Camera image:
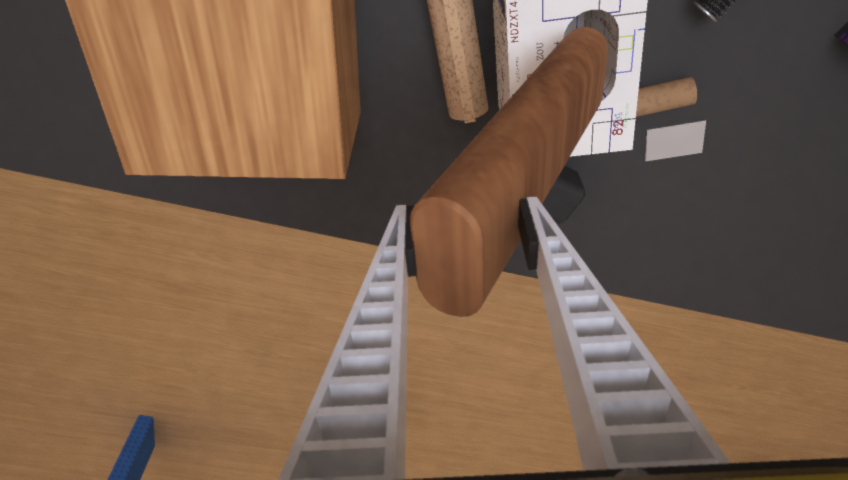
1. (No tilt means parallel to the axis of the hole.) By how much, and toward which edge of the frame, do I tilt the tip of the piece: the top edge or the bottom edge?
2° toward the bottom edge
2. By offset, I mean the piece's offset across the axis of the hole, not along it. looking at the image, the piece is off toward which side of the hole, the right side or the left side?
the left side
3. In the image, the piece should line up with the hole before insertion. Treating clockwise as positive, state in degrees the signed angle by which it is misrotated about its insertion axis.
+4°
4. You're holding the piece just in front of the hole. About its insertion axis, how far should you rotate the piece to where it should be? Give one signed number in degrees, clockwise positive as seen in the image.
-4°
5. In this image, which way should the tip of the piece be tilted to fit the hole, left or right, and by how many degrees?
Left, 27 degrees
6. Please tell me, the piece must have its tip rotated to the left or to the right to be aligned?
To the left.
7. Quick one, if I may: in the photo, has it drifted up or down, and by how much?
Down, 2 mm
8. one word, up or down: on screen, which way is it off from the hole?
down
